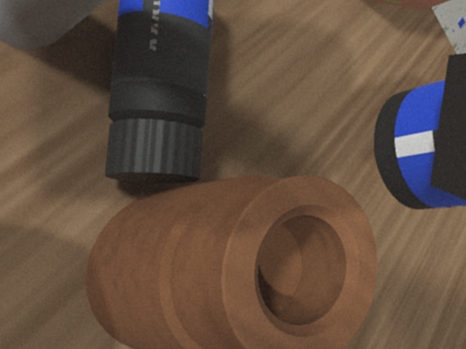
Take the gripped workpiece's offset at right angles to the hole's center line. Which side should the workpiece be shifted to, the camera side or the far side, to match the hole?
The camera side, 1.4 mm.
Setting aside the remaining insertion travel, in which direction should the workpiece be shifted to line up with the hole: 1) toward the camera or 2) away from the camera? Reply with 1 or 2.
1
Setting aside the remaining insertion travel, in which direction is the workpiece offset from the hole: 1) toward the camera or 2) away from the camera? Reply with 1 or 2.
2
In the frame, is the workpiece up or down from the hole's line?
It's up from the line in the frame.
